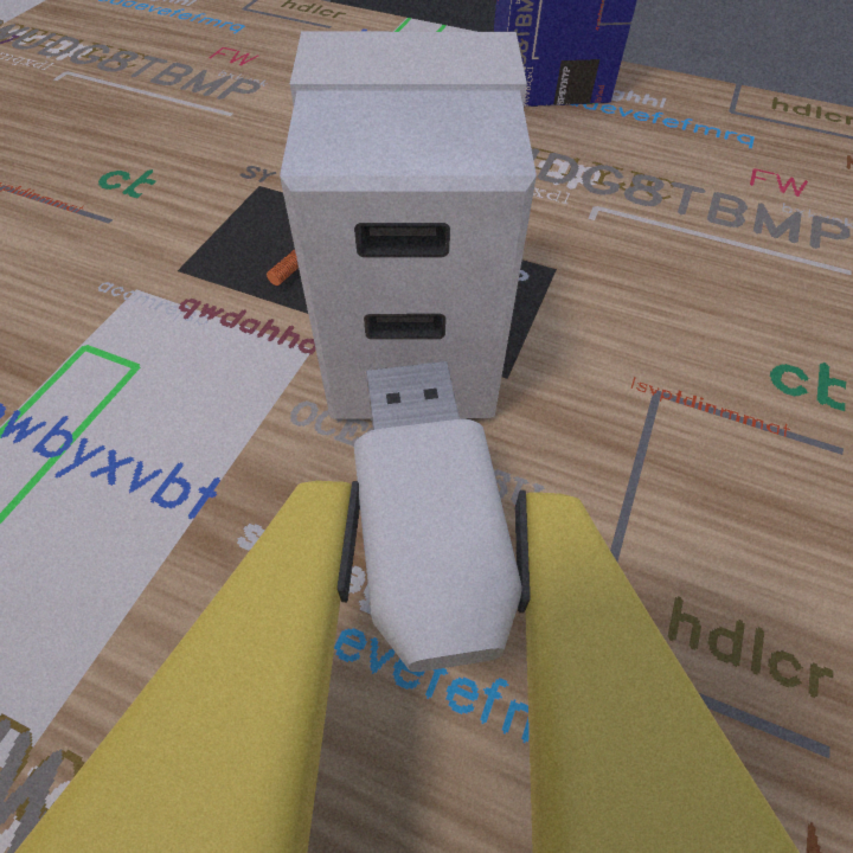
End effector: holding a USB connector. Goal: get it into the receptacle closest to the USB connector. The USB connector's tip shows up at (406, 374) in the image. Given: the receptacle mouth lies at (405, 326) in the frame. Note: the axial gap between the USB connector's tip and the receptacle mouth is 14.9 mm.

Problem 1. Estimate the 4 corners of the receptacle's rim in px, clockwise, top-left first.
(366, 315), (443, 315), (442, 337), (368, 337)

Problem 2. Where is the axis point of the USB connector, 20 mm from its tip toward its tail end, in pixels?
(427, 494)

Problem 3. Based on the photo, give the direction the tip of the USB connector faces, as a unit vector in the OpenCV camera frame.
[-0.15, -0.83, 0.54]

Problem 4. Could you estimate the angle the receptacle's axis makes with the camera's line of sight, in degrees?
46

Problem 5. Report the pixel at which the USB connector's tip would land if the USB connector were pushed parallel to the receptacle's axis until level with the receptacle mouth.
(407, 302)

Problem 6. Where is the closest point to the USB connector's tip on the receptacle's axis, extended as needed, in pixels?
(404, 397)

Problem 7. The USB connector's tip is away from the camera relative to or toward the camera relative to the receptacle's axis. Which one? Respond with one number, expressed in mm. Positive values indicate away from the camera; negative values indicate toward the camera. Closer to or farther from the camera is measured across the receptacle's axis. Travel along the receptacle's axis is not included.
-5.6

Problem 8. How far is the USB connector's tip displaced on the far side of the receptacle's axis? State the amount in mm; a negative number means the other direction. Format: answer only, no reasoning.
-5.6

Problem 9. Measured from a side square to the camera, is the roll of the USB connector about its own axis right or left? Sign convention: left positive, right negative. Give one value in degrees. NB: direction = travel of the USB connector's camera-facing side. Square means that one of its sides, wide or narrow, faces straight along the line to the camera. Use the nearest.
-5

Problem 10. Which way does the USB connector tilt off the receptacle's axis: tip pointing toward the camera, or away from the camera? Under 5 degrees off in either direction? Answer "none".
none

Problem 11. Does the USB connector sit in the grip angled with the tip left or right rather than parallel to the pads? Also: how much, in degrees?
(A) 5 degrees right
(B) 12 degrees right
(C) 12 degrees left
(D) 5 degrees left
C
